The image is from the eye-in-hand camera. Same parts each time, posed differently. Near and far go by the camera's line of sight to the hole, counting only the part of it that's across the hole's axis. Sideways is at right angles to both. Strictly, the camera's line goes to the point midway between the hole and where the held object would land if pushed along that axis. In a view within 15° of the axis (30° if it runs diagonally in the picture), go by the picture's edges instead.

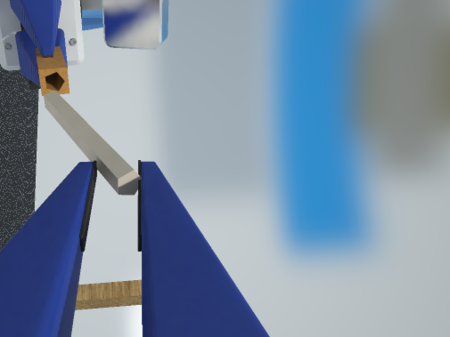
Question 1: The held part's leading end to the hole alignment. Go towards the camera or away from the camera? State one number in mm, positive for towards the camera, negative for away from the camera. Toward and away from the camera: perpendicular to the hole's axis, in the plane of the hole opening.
3
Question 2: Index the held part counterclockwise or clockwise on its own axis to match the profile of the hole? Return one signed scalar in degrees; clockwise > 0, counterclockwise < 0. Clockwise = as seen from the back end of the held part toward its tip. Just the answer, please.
0
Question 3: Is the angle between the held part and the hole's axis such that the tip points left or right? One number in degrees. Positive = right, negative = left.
-13

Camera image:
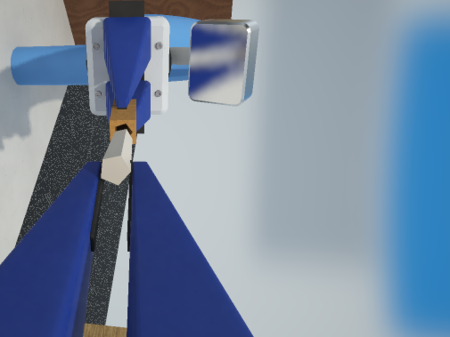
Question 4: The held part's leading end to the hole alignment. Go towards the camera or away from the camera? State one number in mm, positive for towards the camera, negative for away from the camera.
-1
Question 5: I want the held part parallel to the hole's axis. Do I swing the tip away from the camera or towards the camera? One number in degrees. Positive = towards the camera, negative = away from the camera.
13
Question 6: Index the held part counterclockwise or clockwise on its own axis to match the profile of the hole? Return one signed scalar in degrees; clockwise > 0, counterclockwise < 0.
-6

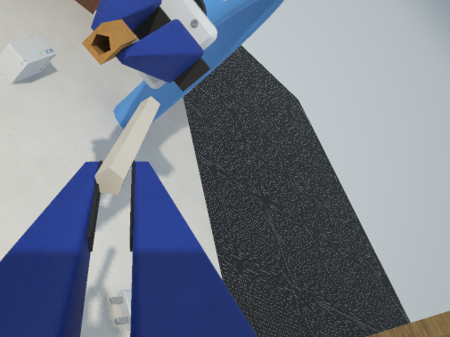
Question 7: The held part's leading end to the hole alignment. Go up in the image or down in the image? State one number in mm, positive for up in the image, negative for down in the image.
22
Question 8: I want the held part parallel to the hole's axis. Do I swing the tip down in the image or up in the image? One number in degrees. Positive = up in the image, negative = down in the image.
-3
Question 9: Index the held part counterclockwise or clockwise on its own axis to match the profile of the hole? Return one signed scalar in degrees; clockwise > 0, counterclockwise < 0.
-27
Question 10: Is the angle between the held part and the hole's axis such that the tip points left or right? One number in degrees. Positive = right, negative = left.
0

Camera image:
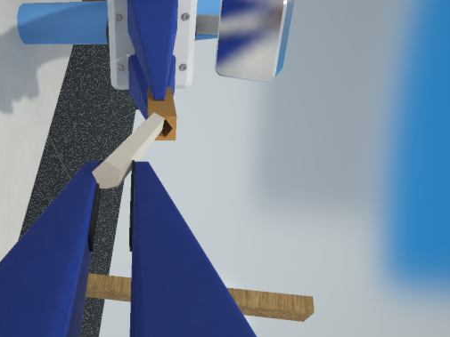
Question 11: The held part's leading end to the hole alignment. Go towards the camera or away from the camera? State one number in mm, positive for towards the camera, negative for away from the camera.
-5
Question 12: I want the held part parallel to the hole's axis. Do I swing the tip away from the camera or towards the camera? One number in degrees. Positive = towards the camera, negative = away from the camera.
14
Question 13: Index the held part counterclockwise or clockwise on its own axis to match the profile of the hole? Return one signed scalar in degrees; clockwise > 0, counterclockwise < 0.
27
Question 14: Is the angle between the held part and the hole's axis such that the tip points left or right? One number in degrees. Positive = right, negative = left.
11

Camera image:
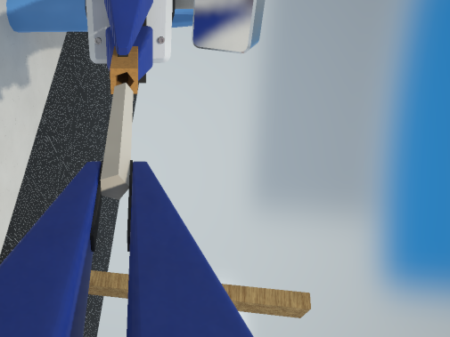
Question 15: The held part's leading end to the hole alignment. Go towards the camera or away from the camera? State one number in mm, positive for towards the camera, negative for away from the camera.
0
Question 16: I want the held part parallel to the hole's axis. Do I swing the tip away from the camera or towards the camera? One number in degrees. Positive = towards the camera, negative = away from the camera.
0
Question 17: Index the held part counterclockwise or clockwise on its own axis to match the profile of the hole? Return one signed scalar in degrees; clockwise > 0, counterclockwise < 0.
0
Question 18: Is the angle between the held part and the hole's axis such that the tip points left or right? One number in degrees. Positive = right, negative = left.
0

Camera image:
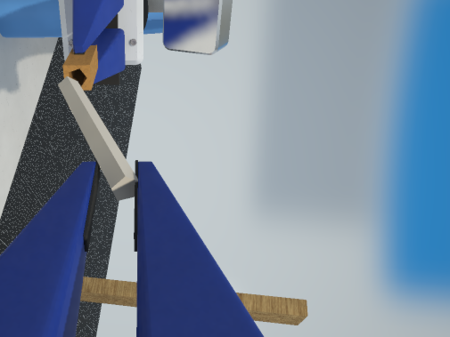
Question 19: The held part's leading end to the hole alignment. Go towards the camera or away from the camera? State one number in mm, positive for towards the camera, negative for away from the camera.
-3
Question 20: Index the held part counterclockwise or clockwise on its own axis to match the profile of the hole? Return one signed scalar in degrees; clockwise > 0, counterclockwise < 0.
19
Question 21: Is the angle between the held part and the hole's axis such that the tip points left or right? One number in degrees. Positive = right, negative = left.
-20

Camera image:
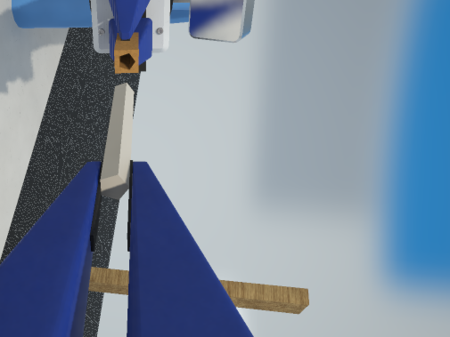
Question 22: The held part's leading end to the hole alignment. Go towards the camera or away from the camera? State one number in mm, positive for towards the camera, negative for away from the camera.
0
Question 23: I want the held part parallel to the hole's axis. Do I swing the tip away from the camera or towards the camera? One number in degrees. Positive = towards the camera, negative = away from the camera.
0
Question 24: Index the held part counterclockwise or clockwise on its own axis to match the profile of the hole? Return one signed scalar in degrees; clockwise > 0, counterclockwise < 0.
0
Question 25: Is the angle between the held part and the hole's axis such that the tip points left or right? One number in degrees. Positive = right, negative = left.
0

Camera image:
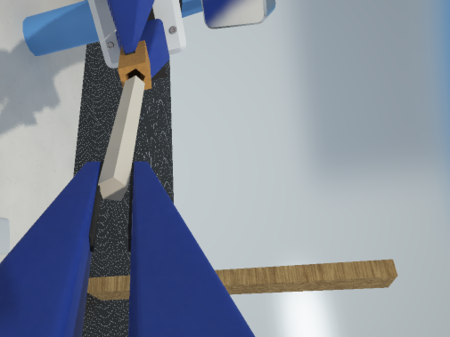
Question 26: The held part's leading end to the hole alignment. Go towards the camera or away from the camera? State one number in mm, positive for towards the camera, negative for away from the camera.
0
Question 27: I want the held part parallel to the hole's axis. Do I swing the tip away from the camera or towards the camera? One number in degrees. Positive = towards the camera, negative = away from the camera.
-3
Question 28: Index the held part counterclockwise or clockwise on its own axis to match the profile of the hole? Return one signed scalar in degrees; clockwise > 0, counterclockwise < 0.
-1
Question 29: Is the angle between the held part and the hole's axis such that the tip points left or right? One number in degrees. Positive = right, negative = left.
4
